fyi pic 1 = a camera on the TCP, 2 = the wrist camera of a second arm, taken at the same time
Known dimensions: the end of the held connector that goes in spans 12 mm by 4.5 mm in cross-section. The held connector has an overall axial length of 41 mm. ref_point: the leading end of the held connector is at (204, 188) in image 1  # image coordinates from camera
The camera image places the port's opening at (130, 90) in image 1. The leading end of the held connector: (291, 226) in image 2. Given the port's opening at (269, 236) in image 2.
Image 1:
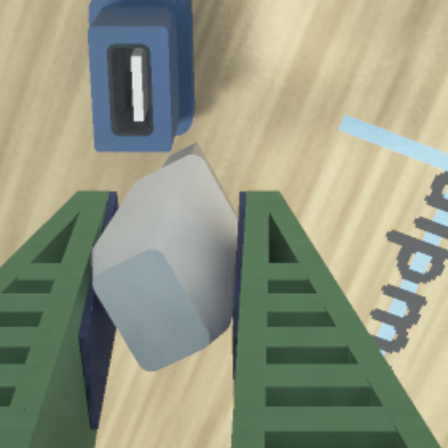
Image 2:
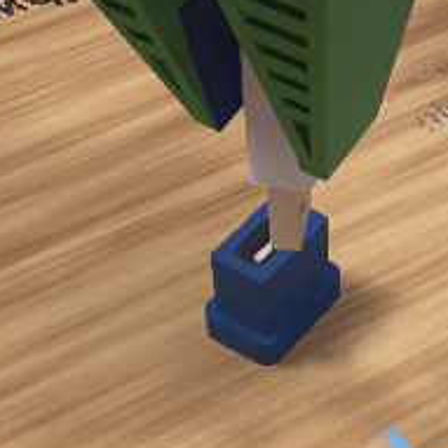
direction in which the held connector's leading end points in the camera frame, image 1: [0.06, -0.26, 0.96]
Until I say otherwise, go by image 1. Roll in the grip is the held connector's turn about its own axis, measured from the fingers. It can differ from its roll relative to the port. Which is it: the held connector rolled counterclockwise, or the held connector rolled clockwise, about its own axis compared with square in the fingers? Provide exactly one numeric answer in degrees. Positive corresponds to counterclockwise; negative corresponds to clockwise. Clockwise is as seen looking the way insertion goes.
28
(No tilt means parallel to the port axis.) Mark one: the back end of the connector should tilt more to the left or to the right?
right
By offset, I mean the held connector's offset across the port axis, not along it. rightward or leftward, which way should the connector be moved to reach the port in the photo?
leftward
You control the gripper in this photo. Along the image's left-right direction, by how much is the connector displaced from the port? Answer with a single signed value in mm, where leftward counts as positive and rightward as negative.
-13 mm
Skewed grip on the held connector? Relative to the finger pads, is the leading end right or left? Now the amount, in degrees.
right, 3°
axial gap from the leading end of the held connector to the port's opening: 16 mm
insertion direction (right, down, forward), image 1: [0.00, -0.34, 0.94]
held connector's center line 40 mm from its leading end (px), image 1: (152, 309)
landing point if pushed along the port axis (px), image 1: (211, 147)
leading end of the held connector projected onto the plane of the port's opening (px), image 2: (294, 296)
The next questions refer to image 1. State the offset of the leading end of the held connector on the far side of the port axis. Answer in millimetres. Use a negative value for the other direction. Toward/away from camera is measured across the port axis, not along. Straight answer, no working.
5
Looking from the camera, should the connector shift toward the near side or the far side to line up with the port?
Near side
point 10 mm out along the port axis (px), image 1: (120, 112)
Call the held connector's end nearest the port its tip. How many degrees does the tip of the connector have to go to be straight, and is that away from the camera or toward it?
4°, toward the camera
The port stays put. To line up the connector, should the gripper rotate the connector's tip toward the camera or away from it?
Rotate the tip 4° toward the camera.
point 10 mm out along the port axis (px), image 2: (267, 191)
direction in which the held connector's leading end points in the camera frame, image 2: [0.00, 0.72, 0.69]
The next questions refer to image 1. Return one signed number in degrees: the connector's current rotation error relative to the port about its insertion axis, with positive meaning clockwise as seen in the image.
-28
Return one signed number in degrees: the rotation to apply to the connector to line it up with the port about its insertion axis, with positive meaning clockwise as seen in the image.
28
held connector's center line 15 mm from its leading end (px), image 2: (288, 143)
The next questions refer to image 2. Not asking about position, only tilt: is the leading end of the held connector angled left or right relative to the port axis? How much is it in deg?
0°
